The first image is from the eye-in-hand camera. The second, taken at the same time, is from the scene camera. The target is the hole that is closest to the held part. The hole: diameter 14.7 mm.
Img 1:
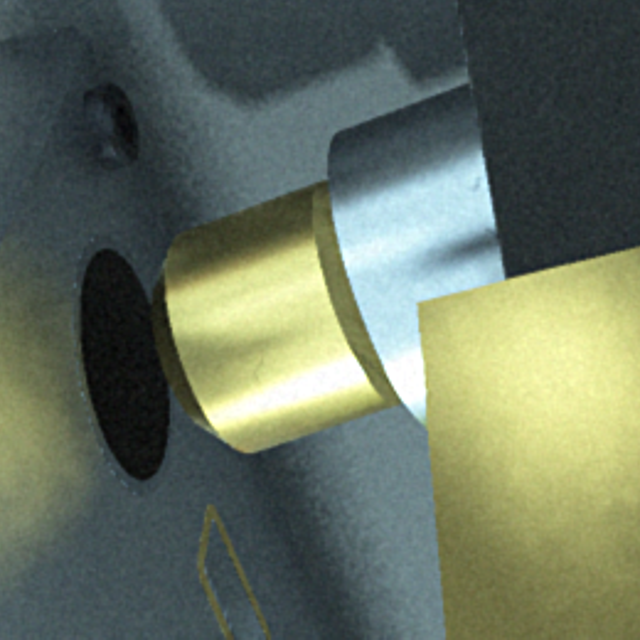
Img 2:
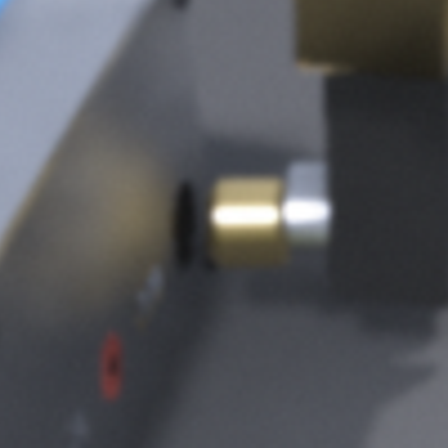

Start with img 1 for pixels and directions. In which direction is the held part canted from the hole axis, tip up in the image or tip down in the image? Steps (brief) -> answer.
Tip at (190, 350)
10 mm back along its center line: (334, 300)
If it were straight, that would be at (342, 318)
The difference has a component of 19.0 px up in the image
At about 16.5 px/mm, that's 19.0 / 16.5 = 1.2 mm
Its back end leans asin(1.2 / 10) = 7° that way, so its tip points down in the image
Answer: Down
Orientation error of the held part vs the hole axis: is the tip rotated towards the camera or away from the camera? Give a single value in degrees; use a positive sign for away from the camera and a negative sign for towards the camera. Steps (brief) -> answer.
If it were straight, the held part would be seen about 72° from end-on
It's seen about 68° from end-on
Its back end leans 72 - 68 = 4° towards the camera, so its tip points away from the camera
Answer: 4
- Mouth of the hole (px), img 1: (126, 362)
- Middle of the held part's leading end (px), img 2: (209, 224)
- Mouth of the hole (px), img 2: (184, 224)
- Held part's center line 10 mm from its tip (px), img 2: (270, 223)
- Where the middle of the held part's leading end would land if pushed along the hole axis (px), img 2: (184, 223)
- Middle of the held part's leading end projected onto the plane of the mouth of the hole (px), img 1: (126, 364)
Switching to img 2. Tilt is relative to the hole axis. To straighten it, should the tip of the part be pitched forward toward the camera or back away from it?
The tip should be pitched back away from the camera.
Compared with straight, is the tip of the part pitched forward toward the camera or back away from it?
The tip is pitched forward toward the camera.
